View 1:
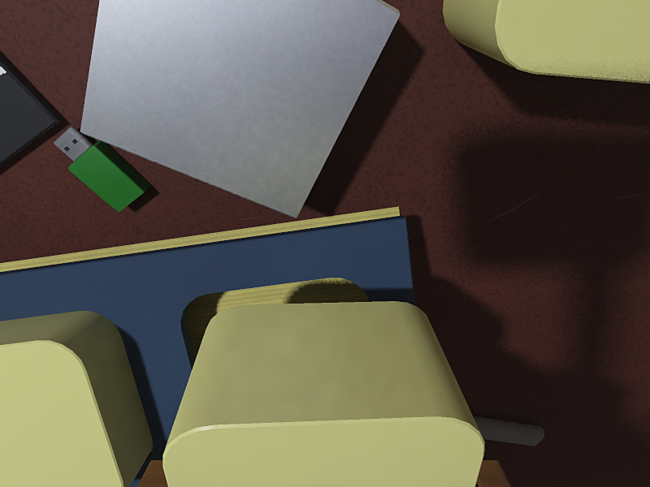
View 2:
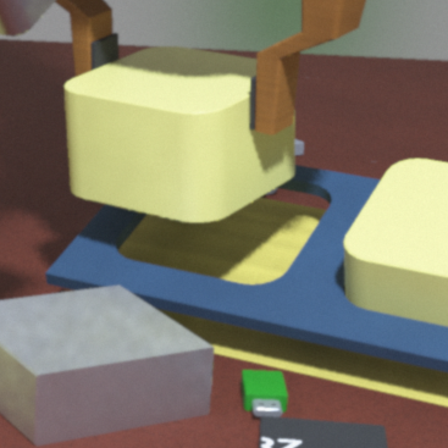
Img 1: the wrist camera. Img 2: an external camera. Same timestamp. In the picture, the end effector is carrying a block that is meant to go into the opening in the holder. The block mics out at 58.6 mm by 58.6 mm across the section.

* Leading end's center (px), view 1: (319, 388)
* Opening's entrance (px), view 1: (285, 372)
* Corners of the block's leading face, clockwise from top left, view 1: (200, 304), (435, 299), (411, 452), (225, 460)
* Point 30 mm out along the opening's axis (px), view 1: (269, 440)
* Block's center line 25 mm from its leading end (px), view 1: (323, 473)
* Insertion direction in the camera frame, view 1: [0.03, -0.25, 0.97]
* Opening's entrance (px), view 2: (224, 220)
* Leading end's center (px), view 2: (184, 181)
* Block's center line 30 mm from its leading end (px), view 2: (181, 93)
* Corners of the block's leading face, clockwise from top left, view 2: (57, 193), (162, 141), (306, 170), (208, 228)
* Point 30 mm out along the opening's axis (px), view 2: (218, 143)
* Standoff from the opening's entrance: 14.8 mm
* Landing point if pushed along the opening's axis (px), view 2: (187, 218)
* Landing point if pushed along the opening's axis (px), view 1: (321, 360)
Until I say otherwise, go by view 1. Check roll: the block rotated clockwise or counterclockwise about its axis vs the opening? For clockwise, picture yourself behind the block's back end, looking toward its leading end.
Clockwise
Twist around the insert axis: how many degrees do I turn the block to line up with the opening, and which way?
9°, counterclockwise
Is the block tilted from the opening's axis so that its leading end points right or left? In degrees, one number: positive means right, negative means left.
-6
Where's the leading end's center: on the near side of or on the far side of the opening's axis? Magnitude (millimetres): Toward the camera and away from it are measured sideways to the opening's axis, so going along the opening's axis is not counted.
Near side, 6.3 mm
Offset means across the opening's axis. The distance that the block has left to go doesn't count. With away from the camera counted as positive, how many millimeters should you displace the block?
6.3 mm
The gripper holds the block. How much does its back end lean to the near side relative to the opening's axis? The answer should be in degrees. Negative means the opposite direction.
-11
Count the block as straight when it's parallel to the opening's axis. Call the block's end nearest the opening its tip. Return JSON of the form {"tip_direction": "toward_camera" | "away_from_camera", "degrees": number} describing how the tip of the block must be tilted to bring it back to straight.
{"tip_direction": "away_from_camera", "degrees": 11}
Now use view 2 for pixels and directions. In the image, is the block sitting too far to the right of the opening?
No
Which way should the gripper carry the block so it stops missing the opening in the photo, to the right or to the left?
It should carry it to the right.
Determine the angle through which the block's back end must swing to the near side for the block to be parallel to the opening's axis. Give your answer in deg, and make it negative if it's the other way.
12
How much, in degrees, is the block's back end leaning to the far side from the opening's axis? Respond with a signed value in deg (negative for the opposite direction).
12
